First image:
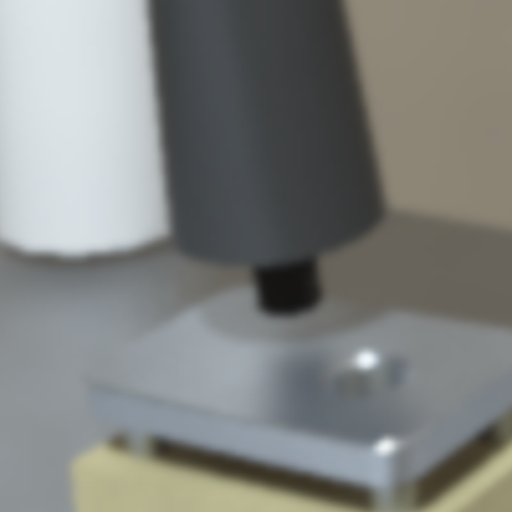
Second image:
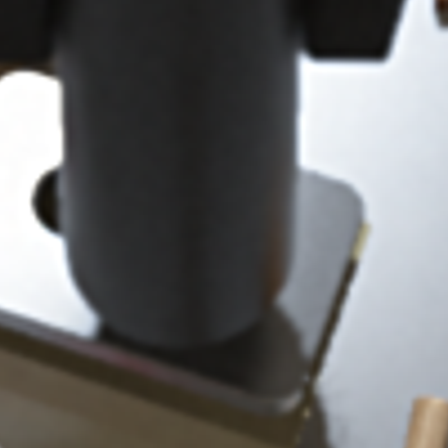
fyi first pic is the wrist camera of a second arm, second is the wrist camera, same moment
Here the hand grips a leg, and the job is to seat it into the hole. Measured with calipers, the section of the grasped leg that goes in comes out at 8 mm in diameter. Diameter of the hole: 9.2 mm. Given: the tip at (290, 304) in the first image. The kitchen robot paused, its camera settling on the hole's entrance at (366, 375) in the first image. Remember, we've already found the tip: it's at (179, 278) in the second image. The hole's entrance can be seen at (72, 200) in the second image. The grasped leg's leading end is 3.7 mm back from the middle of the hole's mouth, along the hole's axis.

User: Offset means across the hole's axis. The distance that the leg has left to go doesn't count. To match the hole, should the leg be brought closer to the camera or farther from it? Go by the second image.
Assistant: Farther
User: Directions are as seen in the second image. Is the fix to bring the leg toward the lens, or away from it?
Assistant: Away from the lens, 11.8 mm.
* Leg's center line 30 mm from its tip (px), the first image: (254, 67)
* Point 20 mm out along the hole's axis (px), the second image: (64, 116)
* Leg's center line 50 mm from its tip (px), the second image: (179, 31)
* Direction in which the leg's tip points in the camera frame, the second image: [0.00, 0.28, 0.96]
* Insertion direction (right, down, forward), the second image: [-0.03, 0.26, 0.97]
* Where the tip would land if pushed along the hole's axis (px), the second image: (178, 291)
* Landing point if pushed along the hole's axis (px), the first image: (295, 332)
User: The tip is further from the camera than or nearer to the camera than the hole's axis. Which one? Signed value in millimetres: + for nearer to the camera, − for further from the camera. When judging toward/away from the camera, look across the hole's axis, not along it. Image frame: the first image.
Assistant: -15.5
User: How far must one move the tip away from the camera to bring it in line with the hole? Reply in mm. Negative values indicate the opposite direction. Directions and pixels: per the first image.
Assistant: -15.5
